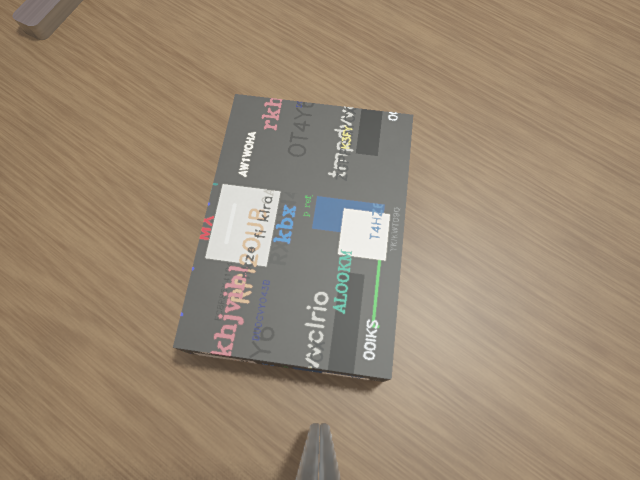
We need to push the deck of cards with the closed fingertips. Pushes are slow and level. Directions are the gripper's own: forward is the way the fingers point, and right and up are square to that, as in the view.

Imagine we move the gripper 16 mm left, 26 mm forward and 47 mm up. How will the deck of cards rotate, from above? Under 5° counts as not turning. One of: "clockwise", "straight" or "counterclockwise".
clockwise

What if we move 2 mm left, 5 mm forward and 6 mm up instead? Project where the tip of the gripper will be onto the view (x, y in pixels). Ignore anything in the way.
[315, 400]

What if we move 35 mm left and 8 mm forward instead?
[210, 411]
